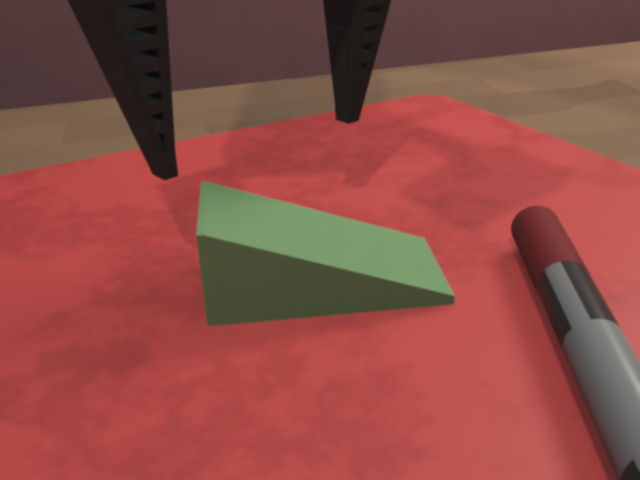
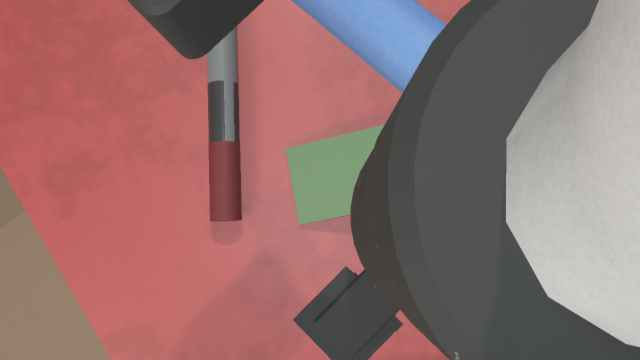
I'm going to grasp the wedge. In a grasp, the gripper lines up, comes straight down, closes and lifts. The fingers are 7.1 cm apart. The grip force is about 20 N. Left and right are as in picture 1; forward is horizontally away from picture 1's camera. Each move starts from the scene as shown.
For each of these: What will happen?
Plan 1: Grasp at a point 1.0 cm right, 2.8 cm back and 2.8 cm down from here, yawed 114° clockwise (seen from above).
It's held firmly, and lifts cleanly.
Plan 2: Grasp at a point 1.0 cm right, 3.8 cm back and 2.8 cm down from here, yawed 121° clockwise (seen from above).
It's held firmly, and lifts cleanly.
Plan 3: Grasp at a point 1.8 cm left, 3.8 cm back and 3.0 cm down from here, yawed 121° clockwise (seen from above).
It's held firmly, and lifts cleanly.
